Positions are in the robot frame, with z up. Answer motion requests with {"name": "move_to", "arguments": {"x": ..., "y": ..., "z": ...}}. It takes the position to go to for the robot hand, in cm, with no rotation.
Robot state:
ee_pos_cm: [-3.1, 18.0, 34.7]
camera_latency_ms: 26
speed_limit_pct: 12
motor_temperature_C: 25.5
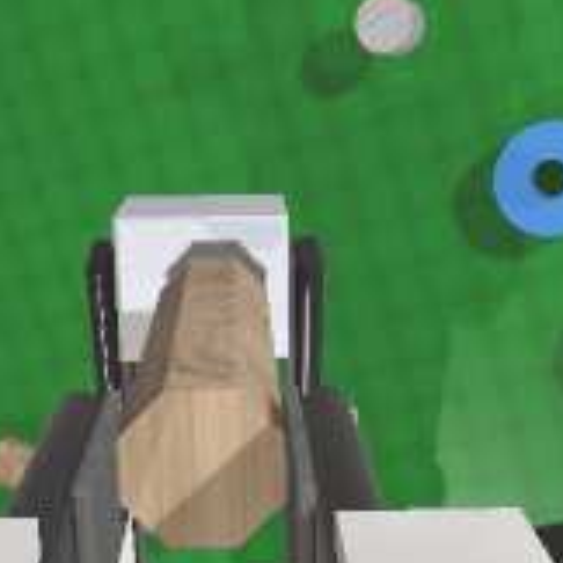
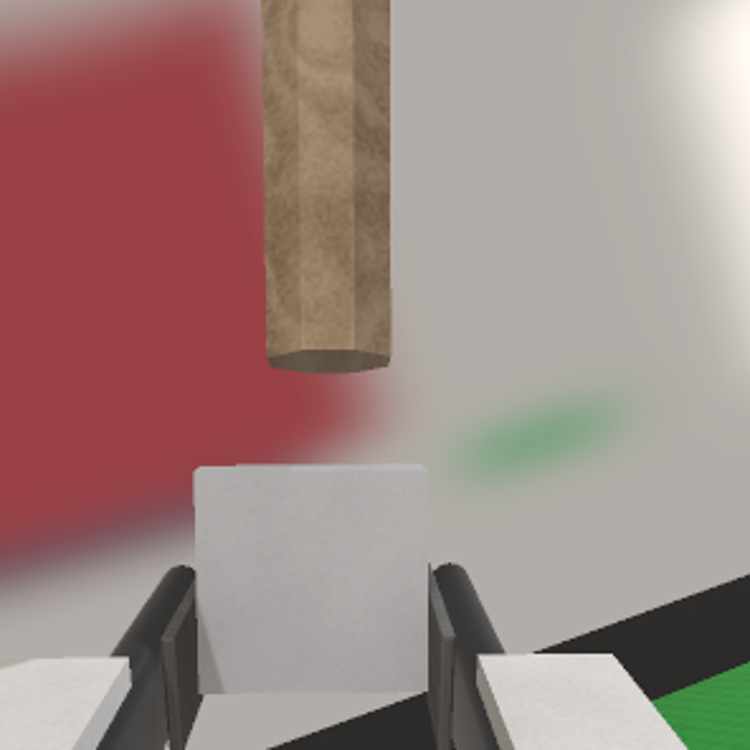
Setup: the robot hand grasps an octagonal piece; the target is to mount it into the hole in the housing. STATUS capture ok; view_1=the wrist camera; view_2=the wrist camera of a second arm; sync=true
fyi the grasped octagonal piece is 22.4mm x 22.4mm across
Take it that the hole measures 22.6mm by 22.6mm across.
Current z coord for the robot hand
34.7 cm
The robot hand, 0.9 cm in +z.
{"name": "move_to", "arguments": {"x": -3.1, "y": 18.0, "z": 35.6}}
